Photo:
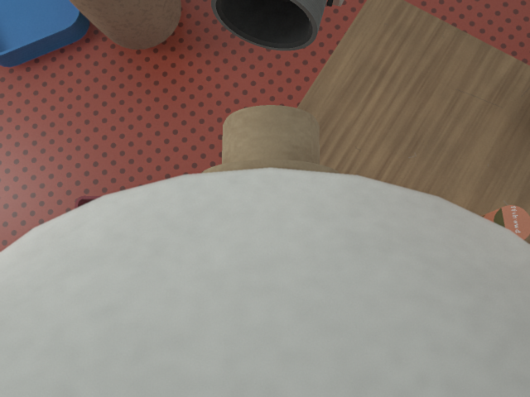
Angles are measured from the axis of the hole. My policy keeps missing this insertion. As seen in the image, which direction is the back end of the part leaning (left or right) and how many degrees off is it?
Right, 15 degrees
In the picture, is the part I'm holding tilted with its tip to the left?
Yes
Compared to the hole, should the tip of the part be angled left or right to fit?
Right.
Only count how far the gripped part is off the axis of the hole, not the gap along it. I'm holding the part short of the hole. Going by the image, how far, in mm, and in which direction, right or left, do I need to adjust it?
9.5 mm, left
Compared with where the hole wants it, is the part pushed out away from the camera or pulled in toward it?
Pulled in
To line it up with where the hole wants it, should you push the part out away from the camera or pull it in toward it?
Push out
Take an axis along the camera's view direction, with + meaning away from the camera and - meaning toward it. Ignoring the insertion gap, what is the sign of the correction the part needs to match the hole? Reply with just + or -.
+
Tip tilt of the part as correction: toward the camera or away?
As correction, the tip should be tilted 4° toward the camera.
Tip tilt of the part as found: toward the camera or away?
As found, the tip is tilted 4° away from the camera.
